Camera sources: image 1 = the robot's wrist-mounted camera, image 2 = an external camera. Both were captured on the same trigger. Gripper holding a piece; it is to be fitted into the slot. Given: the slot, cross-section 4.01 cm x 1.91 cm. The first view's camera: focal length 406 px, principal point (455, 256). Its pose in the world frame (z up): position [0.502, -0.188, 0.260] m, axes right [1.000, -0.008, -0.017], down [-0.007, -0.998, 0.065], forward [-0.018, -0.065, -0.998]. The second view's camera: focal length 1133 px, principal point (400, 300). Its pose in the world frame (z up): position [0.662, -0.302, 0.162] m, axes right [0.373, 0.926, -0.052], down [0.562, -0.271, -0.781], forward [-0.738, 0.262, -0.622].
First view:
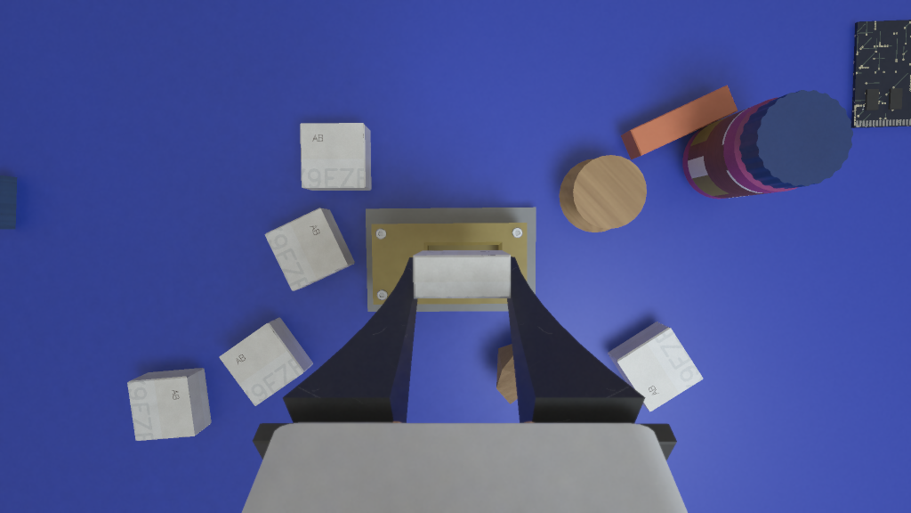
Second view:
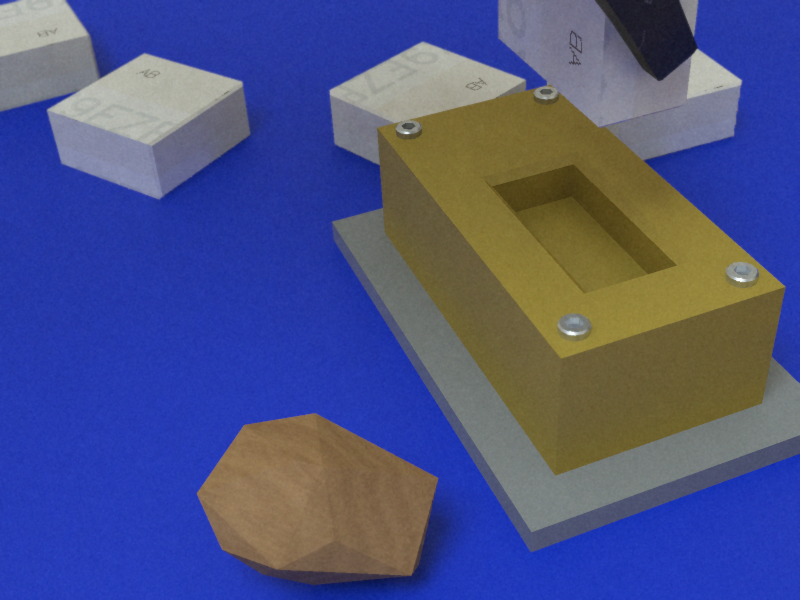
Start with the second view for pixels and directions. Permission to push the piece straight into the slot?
Yes. It's lined up and straight, so guide it straight in.
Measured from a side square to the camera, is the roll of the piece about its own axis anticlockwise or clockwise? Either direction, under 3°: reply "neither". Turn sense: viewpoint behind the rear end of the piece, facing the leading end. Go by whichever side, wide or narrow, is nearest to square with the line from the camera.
anticlockwise
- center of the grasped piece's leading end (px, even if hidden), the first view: (462, 267)
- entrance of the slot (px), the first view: (463, 262)
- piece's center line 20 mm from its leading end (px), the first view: (462, 272)
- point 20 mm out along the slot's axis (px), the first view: (463, 265)
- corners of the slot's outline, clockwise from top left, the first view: (427, 245), (499, 245), (499, 279), (427, 279)
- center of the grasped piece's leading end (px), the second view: (586, 72)
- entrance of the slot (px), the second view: (580, 216)
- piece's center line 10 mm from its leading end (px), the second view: (589, 21)
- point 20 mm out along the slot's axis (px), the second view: (585, 127)
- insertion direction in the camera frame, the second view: [0.05, 0.78, 0.62]
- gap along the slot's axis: 31 mm
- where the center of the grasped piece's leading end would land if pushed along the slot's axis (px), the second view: (578, 215)
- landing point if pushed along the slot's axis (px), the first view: (462, 262)
